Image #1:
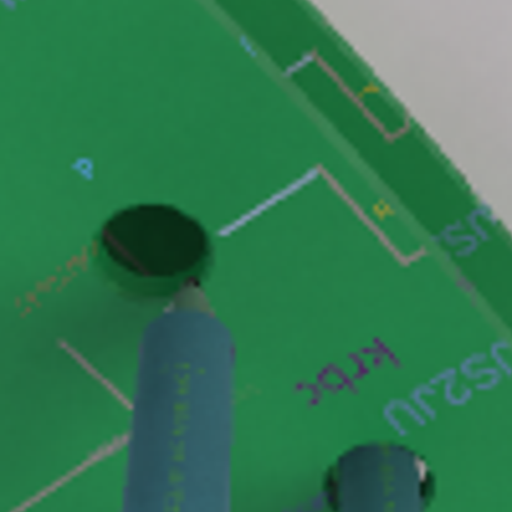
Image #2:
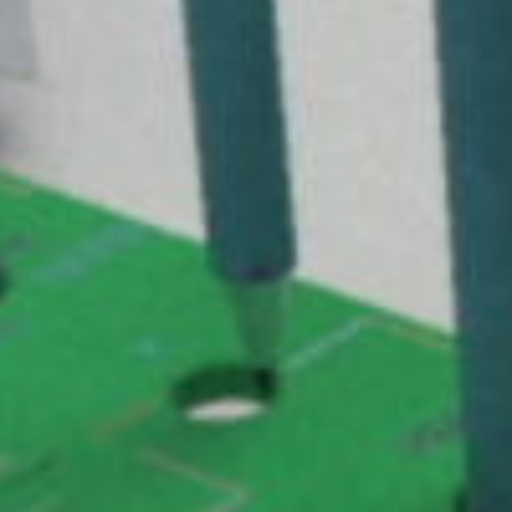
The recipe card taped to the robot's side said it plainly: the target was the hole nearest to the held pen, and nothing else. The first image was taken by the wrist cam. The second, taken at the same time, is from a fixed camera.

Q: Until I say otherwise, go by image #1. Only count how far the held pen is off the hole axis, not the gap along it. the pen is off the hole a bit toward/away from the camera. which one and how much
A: away, 2.4 mm

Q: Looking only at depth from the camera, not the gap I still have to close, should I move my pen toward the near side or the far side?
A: Toward the near side.

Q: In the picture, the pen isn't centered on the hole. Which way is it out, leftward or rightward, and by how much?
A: Rightward, 4.0 mm

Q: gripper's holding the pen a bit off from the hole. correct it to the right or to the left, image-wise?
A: to the left

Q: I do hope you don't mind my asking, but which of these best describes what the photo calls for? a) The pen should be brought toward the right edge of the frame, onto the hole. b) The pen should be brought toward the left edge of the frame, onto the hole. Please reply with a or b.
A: b

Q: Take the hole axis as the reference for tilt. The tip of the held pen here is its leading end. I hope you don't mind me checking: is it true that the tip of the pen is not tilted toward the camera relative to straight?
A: Yes
